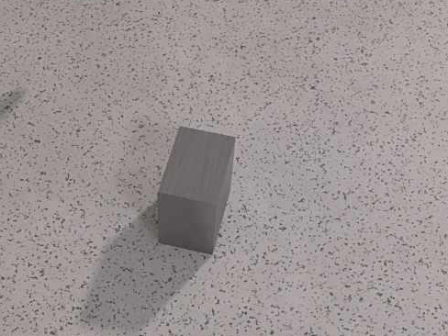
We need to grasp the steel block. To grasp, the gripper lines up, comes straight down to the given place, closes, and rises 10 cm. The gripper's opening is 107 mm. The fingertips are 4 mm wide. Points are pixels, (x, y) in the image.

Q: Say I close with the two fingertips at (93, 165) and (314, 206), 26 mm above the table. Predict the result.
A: It's held firmly, and lifts cleanly.
